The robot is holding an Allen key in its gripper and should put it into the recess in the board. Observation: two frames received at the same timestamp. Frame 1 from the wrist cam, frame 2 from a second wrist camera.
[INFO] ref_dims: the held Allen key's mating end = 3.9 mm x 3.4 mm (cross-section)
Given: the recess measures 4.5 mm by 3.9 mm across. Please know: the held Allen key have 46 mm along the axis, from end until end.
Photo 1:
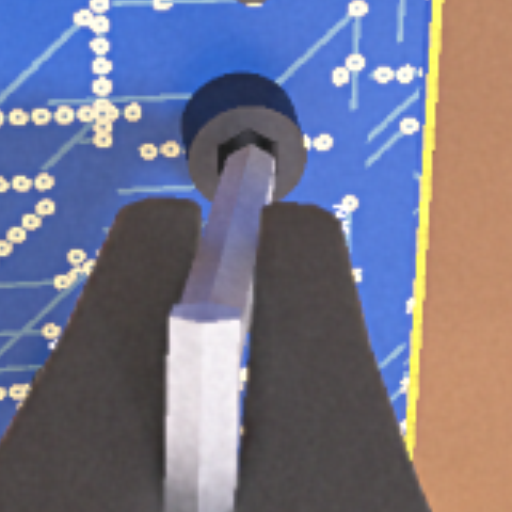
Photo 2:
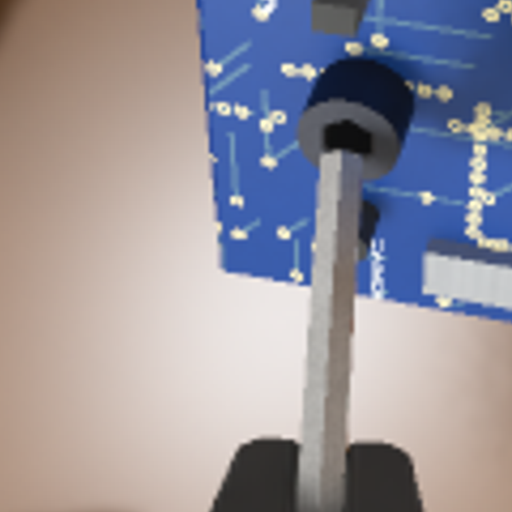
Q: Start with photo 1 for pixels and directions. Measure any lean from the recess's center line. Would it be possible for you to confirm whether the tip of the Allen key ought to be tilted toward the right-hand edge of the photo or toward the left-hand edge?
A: It ought to be tilted toward the left-hand edge.

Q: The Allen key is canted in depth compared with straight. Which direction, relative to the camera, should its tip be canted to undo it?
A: Toward the camera

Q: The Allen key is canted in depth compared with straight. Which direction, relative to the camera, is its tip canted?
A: Away from the camera
